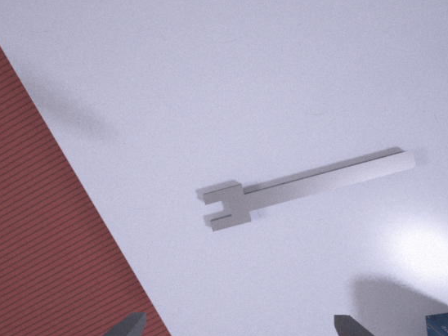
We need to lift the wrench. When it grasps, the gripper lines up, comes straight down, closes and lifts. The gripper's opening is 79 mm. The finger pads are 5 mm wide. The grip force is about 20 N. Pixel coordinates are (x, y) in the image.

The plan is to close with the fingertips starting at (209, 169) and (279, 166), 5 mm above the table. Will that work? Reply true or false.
false
